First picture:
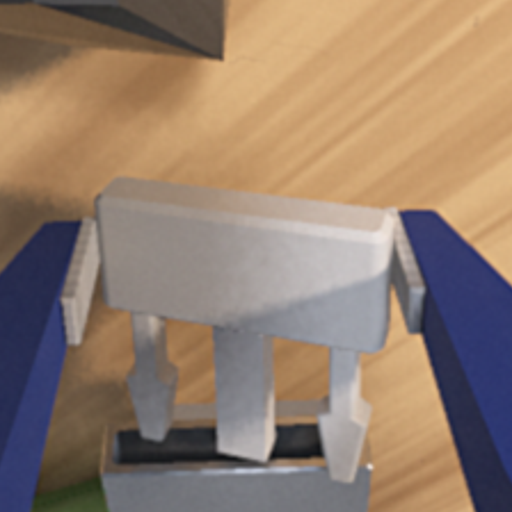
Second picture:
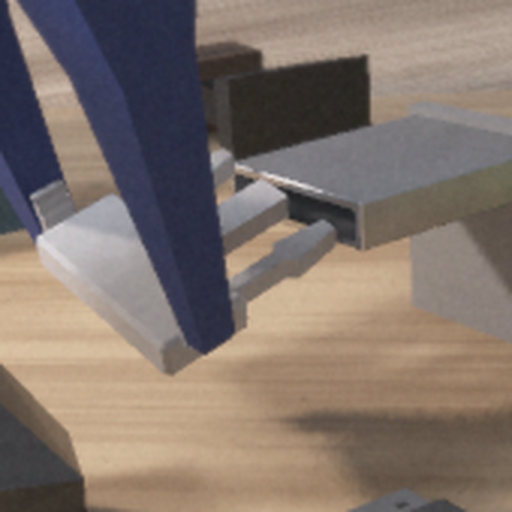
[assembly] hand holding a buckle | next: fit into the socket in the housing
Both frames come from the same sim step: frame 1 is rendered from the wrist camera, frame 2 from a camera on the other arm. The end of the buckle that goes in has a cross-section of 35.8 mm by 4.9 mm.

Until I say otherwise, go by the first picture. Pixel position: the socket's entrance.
(235, 443)
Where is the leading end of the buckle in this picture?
(247, 447)
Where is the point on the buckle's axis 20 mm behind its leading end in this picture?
(243, 335)
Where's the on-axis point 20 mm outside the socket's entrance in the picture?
(230, 360)
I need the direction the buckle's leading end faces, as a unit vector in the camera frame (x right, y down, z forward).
[0.04, 0.93, 0.36]
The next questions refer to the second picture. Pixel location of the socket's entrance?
(291, 205)
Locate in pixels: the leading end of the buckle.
(277, 196)
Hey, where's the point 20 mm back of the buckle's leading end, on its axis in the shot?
(192, 248)
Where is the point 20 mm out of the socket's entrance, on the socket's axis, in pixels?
(202, 231)
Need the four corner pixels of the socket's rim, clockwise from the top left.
(233, 172), (355, 210), (356, 242), (235, 201)
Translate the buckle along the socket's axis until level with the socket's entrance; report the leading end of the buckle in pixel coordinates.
(285, 193)
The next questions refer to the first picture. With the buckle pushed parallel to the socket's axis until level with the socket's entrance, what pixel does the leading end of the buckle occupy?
(247, 454)
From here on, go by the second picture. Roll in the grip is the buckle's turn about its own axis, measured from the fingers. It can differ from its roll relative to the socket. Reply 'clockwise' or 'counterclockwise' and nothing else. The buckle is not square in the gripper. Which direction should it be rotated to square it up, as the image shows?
counterclockwise
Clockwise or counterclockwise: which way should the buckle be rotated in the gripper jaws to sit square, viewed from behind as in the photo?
Counterclockwise
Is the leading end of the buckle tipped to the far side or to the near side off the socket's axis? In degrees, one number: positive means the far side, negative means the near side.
-6
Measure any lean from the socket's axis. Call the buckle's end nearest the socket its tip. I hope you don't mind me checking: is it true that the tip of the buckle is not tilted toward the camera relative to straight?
No
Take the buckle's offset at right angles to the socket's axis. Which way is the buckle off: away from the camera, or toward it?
away
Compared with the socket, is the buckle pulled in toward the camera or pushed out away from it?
Pushed out
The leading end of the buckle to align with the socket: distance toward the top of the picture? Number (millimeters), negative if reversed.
-2.4
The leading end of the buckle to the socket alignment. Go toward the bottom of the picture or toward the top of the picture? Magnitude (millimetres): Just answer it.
2.4 mm down
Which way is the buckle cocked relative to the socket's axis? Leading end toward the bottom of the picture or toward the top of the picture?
Up
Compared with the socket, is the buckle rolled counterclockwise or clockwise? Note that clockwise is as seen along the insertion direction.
Clockwise
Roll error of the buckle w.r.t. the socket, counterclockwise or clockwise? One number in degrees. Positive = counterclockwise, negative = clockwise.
-19
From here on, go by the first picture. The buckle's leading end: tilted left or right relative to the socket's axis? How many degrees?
1° left
